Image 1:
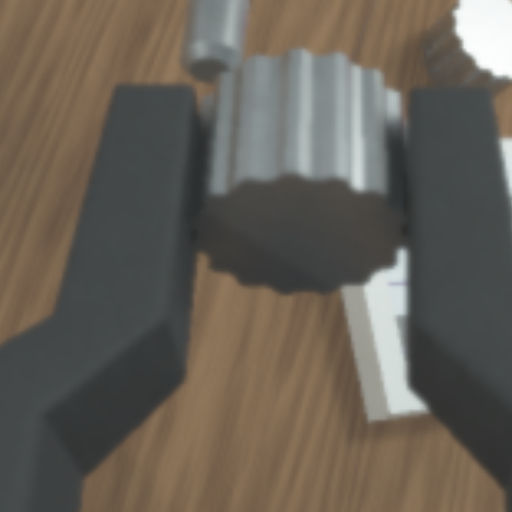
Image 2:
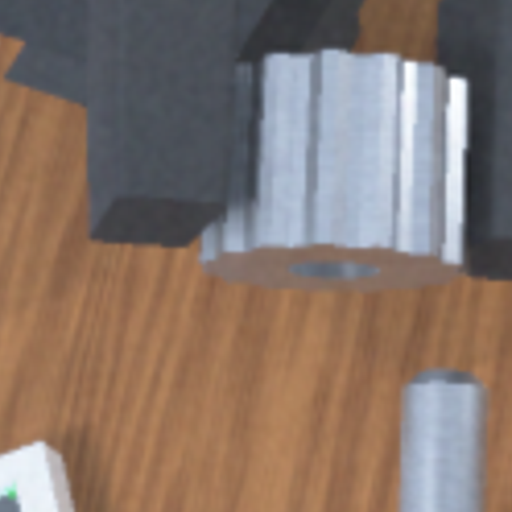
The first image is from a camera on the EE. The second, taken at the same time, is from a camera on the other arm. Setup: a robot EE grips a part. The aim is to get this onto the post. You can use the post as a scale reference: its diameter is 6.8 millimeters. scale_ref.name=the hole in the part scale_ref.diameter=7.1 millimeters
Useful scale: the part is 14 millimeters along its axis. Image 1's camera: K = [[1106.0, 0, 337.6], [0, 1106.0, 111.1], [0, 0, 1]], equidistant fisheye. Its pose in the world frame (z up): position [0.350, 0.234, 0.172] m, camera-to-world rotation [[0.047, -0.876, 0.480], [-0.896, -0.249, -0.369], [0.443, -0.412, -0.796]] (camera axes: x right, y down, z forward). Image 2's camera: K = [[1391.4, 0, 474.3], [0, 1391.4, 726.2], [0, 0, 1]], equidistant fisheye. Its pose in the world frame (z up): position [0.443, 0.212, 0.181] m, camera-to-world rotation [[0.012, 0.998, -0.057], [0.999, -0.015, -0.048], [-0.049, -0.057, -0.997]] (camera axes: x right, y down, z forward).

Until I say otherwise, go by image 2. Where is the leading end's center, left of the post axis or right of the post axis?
Left
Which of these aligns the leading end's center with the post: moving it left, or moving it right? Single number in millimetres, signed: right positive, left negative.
9.0
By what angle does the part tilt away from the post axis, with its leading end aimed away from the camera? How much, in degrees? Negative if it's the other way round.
2
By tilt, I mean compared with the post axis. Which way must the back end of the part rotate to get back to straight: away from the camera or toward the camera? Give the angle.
Away from the camera, 2°
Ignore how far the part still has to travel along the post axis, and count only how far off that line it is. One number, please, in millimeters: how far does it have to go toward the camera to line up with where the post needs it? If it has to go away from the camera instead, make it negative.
-4.6 mm
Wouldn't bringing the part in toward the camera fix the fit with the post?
No
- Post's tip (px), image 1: (210, 71)
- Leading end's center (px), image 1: (302, 119)
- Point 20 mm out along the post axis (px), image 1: (191, 233)
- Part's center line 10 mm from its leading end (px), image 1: (300, 200)
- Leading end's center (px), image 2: (333, 270)
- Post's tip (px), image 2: (446, 373)
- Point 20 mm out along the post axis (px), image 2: (454, 134)
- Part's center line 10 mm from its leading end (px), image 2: (337, 145)
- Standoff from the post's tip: 7.1 mm
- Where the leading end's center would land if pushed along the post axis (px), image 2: (329, 361)
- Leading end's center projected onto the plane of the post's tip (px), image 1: (305, 64)
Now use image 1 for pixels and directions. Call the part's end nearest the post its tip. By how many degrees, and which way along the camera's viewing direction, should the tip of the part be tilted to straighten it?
2° toward the camera
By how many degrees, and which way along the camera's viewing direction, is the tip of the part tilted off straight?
2° away from the camera
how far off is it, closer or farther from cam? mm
closer, 2.4 mm
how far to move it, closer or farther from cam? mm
farther, 2.4 mm
